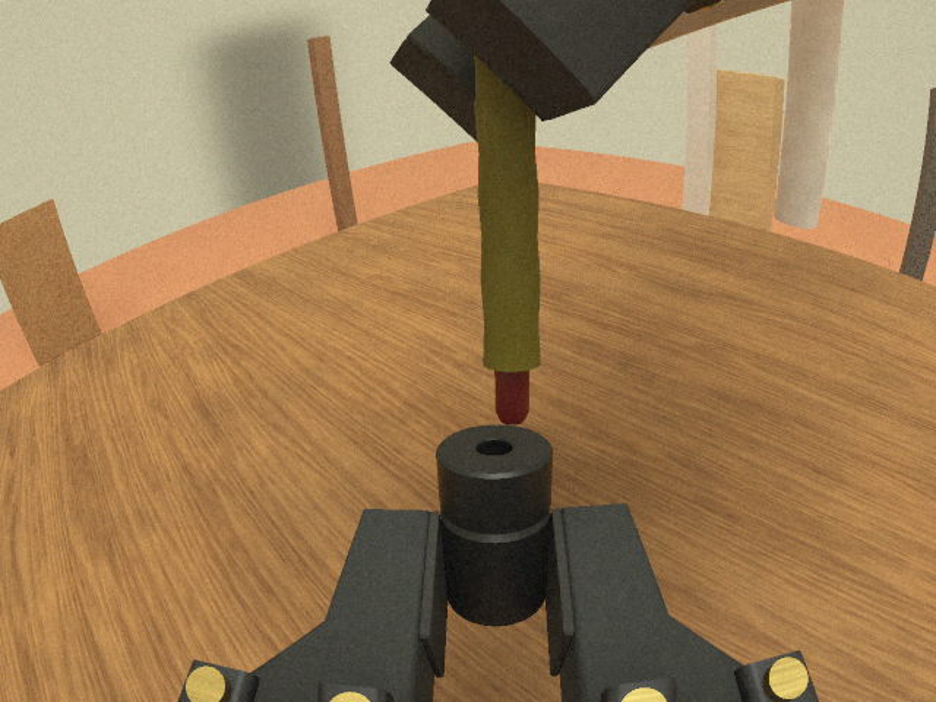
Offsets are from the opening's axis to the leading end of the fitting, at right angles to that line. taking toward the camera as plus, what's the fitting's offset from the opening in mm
+0.8 mm
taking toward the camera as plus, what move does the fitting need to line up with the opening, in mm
-0.8 mm
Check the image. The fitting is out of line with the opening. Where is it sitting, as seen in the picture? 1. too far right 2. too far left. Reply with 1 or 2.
1
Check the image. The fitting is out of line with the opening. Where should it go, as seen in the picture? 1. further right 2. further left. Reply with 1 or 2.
2
